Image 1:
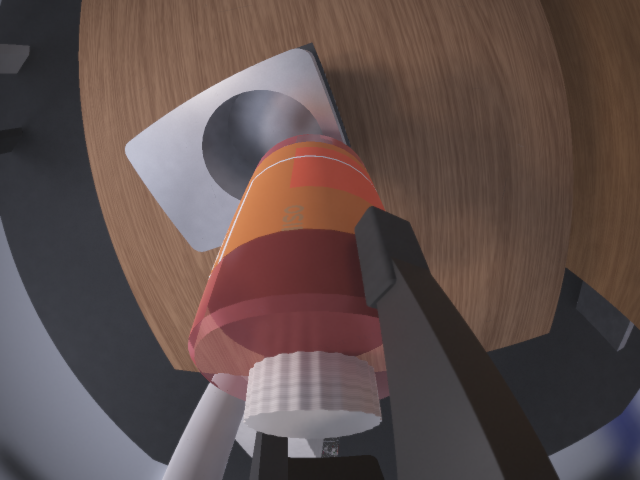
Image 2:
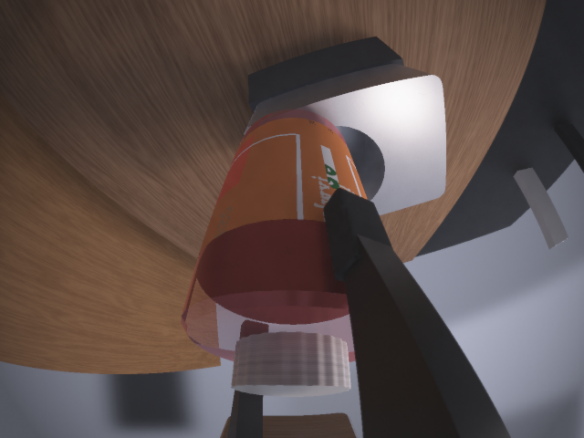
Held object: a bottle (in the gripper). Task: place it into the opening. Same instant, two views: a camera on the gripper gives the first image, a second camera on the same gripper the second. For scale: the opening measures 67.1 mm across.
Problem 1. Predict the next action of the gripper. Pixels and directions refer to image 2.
Swing the bottle's back end 2 degrees right and 2 degrees towards the camera, pivoting on its leading end. Shift the bottle 21.6 mm right and 22.3 mm away from the camera. Then push it straight in.
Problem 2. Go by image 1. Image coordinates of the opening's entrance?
(261, 152)
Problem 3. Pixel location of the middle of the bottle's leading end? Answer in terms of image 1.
(310, 189)
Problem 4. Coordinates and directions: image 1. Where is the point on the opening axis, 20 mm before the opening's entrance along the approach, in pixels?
(253, 168)
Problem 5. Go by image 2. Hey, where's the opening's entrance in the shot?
(334, 176)
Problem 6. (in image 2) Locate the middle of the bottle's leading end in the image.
(293, 160)
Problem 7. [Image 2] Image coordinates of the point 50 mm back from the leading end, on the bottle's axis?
(292, 225)
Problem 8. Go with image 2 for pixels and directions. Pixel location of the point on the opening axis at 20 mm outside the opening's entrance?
(339, 194)
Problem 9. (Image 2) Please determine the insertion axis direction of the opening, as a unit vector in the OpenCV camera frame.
[-0.02, -0.65, 0.76]
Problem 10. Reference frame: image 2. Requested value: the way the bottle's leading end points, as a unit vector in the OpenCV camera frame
[0.01, -0.69, 0.73]
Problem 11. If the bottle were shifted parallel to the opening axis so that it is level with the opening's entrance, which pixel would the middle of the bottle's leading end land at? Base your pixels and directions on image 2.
(292, 151)
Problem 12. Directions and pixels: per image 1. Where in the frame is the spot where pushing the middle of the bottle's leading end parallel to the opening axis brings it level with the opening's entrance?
(311, 179)
